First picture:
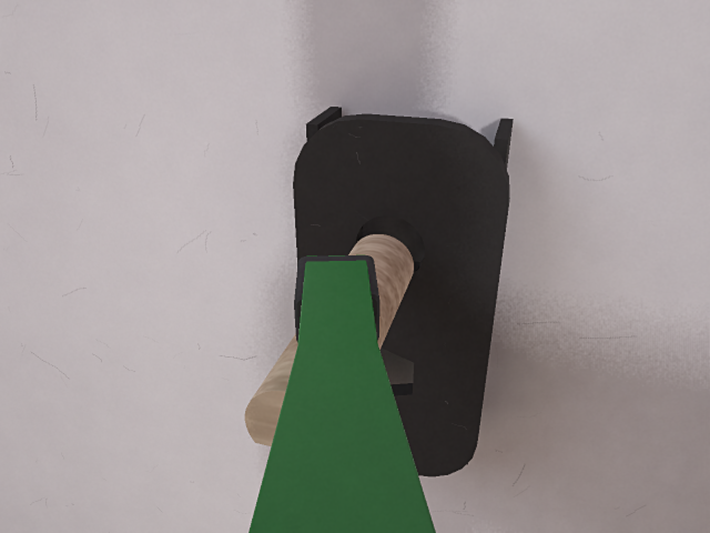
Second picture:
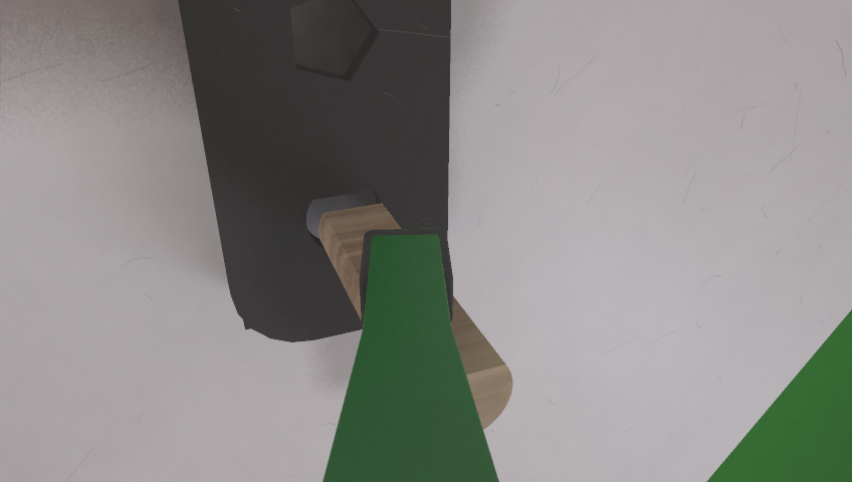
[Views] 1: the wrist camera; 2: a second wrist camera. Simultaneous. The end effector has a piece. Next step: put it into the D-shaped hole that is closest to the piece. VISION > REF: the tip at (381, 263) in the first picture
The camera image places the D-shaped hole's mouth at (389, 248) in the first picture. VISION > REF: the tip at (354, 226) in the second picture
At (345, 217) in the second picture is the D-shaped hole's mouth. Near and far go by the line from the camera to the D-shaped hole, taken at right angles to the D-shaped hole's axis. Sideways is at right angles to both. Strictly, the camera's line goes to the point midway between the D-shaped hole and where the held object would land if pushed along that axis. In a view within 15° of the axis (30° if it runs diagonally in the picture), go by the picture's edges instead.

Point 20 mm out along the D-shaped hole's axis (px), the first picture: (368, 288)
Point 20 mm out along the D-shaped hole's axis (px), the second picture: (371, 259)
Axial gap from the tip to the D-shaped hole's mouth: 7 mm
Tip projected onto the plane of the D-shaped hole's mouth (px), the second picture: (346, 213)
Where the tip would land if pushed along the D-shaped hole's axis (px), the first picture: (388, 251)
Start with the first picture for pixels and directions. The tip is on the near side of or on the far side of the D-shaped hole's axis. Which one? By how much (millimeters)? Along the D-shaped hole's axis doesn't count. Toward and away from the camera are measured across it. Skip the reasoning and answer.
1 mm to the far side
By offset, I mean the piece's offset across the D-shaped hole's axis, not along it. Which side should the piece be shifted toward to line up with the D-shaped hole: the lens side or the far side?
the lens side
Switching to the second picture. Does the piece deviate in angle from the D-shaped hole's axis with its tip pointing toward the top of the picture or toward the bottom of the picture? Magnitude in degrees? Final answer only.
0.0°
